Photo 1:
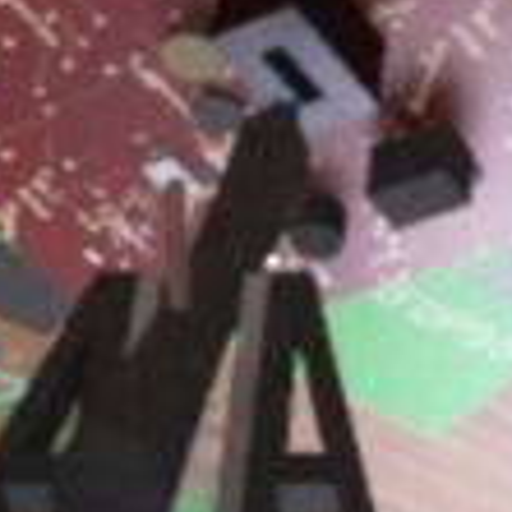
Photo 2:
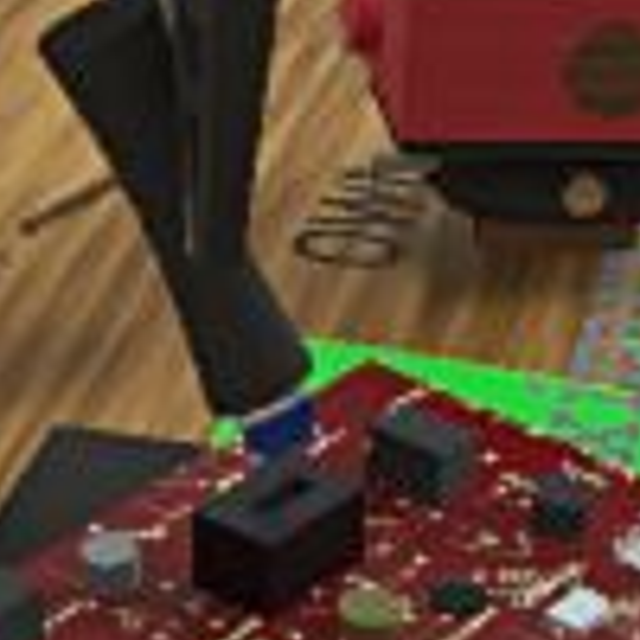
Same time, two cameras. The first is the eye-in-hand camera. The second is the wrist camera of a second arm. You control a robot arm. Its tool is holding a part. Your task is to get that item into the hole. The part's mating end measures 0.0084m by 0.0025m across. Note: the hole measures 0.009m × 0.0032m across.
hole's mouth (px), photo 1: (293, 75)
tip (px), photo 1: (291, 124)
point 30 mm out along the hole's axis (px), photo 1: (245, 313)
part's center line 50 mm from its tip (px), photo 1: (146, 426)
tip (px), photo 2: (287, 445)
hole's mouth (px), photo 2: (280, 495)
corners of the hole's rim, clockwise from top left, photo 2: (243, 507), (294, 475), (317, 485), (266, 517)
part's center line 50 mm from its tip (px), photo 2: (128, 90)
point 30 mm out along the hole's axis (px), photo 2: (287, 257)
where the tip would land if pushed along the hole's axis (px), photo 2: (286, 491)
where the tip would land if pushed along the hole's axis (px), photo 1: (299, 81)

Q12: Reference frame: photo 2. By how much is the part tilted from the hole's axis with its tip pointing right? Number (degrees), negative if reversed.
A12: 19

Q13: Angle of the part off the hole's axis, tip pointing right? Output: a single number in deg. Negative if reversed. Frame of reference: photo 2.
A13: 19

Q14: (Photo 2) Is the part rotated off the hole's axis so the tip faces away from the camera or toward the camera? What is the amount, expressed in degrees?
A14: away, 11°

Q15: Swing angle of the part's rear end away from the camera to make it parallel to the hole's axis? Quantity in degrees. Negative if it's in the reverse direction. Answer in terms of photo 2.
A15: 11

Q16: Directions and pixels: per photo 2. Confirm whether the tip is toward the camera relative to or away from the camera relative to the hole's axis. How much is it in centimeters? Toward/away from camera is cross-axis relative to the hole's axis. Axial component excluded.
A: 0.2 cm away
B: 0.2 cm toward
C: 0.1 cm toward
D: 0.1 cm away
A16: D

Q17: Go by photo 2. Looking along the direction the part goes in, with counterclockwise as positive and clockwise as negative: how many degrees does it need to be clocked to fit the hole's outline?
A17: 29°

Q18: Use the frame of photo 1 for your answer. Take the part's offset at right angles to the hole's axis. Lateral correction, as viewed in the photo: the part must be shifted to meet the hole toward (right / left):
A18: Left

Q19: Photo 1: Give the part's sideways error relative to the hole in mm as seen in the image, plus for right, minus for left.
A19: +1 mm

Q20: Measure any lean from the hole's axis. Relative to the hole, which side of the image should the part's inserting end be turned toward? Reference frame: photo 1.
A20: Left
